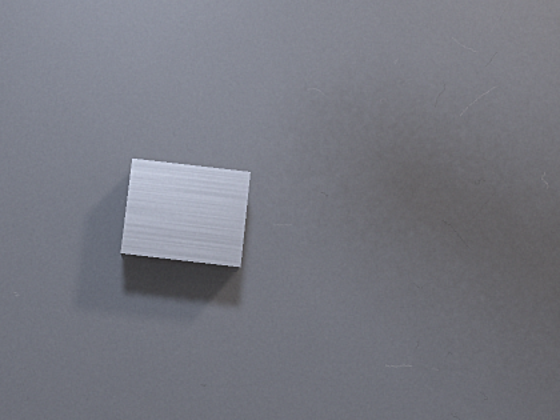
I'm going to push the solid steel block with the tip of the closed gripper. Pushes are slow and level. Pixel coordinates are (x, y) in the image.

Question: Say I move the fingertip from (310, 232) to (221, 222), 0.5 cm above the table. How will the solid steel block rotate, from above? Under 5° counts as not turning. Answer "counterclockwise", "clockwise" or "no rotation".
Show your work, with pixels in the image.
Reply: In the image, it goes mostly left.
The center of mass is at (185, 216).
The push's line passes through the center of mass.
Pushing left, through the center of mass, slides it with almost no turn.
Answer: no rotation
